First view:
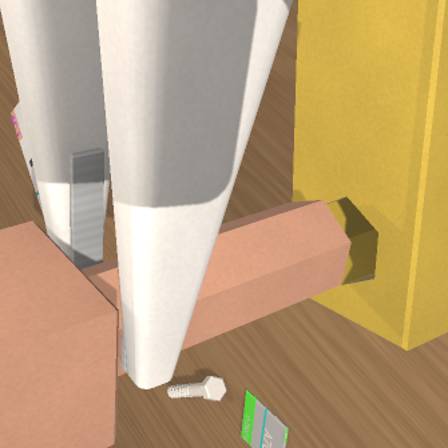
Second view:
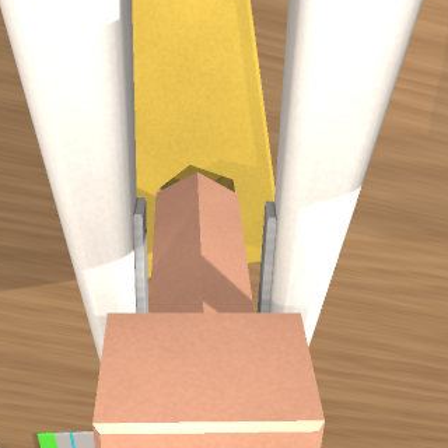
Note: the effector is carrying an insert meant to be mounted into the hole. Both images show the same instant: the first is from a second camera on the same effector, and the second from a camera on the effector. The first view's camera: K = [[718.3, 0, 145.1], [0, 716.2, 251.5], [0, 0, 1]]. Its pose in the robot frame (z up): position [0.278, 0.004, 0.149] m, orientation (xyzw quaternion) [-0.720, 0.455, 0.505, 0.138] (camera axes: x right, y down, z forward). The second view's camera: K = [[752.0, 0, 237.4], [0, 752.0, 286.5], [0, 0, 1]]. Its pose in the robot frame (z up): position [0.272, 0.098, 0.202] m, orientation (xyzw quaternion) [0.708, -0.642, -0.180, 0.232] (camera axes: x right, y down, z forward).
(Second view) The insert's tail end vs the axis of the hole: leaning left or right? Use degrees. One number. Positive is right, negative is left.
1
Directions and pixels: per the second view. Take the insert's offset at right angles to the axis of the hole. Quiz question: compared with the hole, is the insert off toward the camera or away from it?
Toward it
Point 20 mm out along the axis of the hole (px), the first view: x=277, y=265
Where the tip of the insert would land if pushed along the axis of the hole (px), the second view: x=196, y=196
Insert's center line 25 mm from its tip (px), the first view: x=226, y=274
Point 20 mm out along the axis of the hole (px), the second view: x=197, y=246
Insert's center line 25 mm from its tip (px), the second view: x=198, y=271
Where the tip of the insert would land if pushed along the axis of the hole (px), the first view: x=345, y=232
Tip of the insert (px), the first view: x=314, y=242
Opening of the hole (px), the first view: x=343, y=242
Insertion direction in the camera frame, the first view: [0.85, -0.26, 0.45]
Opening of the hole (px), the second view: x=198, y=205
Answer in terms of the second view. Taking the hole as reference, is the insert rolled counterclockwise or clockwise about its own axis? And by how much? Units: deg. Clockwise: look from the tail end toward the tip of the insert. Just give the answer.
11 degrees clockwise
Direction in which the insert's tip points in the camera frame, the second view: [-0.06, -0.56, 0.82]
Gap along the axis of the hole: 9.3 mm
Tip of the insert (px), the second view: x=196, y=214
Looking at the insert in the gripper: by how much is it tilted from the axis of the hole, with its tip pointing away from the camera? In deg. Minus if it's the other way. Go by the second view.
0
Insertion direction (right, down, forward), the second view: [-0.04, -0.56, 0.83]
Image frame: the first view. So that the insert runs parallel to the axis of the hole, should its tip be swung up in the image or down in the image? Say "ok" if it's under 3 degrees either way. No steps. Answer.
ok
